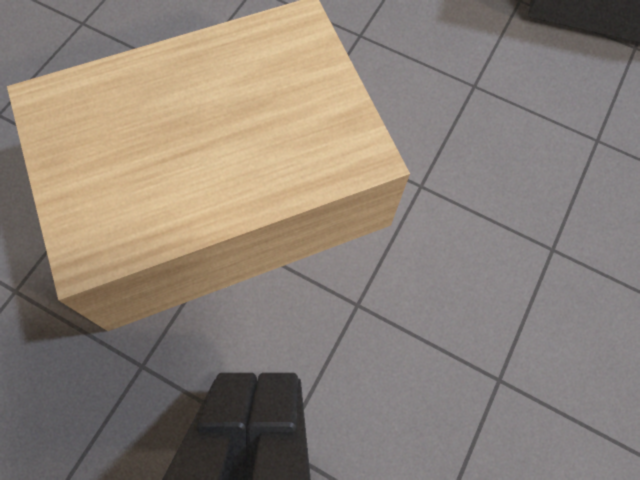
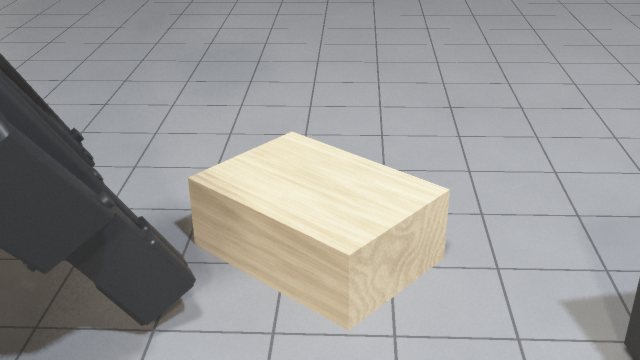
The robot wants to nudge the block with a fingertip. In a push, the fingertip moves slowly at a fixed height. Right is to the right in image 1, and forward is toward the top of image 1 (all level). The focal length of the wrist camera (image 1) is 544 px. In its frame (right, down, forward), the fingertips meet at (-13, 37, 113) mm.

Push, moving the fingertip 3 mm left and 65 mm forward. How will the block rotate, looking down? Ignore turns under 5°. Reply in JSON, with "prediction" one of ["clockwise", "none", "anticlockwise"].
{"prediction": "anticlockwise"}
